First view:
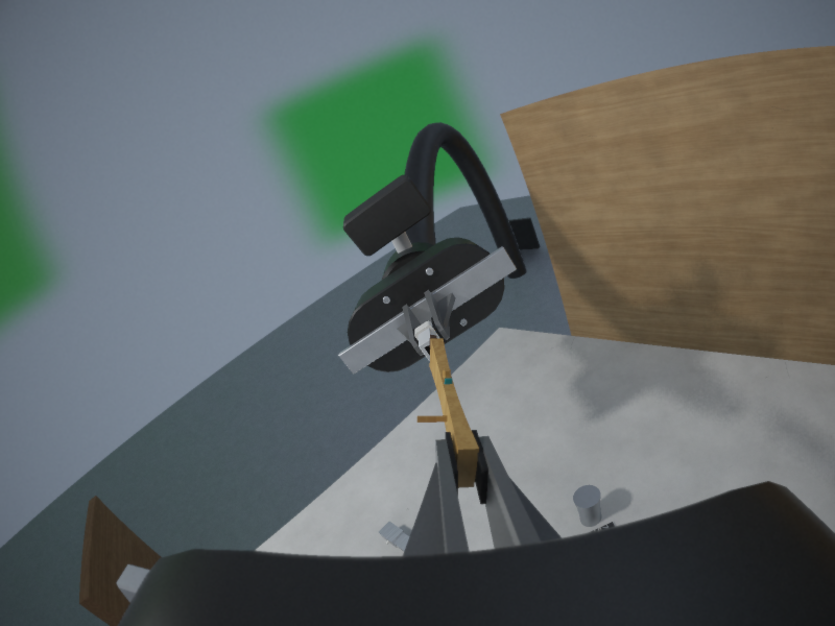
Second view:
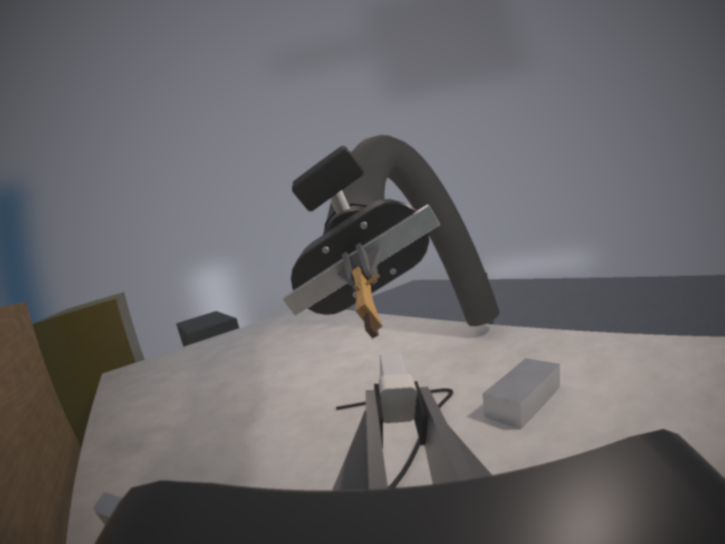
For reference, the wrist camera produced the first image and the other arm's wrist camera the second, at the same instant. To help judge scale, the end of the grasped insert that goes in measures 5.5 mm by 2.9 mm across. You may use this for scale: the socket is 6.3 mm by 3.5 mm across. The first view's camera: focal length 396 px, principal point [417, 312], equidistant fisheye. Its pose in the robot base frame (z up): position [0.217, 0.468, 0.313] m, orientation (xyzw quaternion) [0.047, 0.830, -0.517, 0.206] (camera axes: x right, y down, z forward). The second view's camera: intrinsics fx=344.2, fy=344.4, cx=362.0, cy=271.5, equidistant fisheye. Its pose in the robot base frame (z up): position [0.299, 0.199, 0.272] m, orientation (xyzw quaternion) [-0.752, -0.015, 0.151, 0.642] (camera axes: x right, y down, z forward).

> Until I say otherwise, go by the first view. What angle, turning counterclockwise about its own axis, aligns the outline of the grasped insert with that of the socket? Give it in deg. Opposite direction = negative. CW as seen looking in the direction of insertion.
+35

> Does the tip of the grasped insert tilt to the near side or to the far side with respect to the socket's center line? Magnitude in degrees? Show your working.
Tip at [432, 339]
50 mm back along its center line: [446, 392]
If it were straight, that would be at [441, 390]
The difference has a component of 2.9 px to the far side
At about 2.63 px/mm, that's 2.9 / 2.63 = 1.1 mm
Its rear end leans asin(1.1 / 50) = 1° that way, so its tip points to the near side
So: Near side, 1 degree

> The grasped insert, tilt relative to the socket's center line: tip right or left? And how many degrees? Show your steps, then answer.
Tip at [432, 339]
50 mm back along its center line: [446, 392]
If it were straight, that would be at [441, 390]
The difference has a component of 4.3 px right
At about 2.99 px/mm, that's 4.3 / 2.99 = 1.4 mm
Its rear end leans asin(1.4 / 50) = 2° that way, so its tip points left
So: Left, 2 degrees

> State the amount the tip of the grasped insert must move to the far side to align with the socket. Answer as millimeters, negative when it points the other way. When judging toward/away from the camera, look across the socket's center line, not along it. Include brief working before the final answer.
The first view: tip at [432, 339], socket at [430, 350]
The second view: tip at [371, 333], socket at [389, 365]
Let g be the gap along the axis, d the offset away from the first view's camera, and s the offset to the right in the first view
s ≈ 1.9 mm
In the first view it looks -4.8 mm out along the axis: 0.37 g + 0.93 d - 0.01 s = -4.8
In the second view it looks 13.1 mm out along the axis: 0.51 g - 0.83 d - 0.21 s = 13.1
Solving: g = 11.0 mm, d = -9.5 mm
So: +9.5

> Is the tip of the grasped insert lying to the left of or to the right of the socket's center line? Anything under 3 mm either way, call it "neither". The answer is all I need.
neither
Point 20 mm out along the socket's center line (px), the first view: [433, 367]
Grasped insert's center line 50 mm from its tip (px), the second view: [364, 295]
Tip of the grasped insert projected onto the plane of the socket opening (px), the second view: [373, 346]
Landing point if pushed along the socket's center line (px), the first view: [431, 331]

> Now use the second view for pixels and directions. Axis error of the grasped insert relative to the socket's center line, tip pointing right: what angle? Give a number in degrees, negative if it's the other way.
+1

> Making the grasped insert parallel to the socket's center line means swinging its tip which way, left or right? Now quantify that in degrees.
Left, 1 degree

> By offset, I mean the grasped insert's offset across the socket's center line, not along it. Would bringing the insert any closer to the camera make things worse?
Yes

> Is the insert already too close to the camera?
Yes
